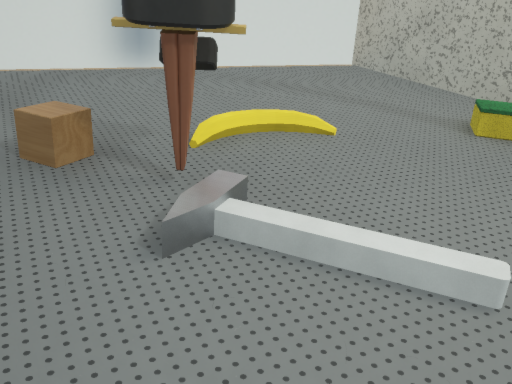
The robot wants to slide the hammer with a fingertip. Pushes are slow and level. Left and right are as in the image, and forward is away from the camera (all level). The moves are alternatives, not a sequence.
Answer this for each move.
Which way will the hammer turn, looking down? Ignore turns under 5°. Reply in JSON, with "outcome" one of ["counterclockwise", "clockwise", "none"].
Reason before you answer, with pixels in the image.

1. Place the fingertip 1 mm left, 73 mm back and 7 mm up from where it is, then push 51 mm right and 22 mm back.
Center of mass: [222, 210]
Path: [165, 192] to [234, 209]
Looking along the push, its line passes 10 mm right of the center of mass.
Pushing on the right turns it counterclockwise.
Answer: {"outcome": "counterclockwise"}

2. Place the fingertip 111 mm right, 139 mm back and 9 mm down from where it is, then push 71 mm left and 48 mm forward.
Center of mass: [222, 210]
Path: [327, 267] to [219, 226]
Looking along the push, its line passes 9 mm left of the center of mass.
The fingertip meets that side 79° from head-on, so it slides along it, and the force ends up right of the center of mass.
That turns it counterclockwise.
Answer: {"outcome": "counterclockwise"}

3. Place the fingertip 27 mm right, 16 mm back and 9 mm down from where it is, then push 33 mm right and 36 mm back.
Center of mass: [222, 210]
Path: [209, 186] to [247, 205]
Looking along the push, its line passes 33 mm left of the center of mass.
Pushing on the left turns it clockwise.
Answer: {"outcome": "clockwise"}

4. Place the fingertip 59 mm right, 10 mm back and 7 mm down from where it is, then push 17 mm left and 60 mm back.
Center of mass: [222, 210]
Path: [247, 183] to [224, 211]
Looking along the push, its line passes 1 mm right of the center of mass.
That leaves almost no lever to turn it.
Answer: {"outcome": "none"}

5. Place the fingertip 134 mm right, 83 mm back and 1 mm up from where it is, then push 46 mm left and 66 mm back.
Center of mass: [222, 210]
Path: [350, 215] to [292, 259]
Looking along the push, its line passes 78 mm left of the center of mass.
Pushing on the left turns it clockwise.
Answer: {"outcome": "clockwise"}
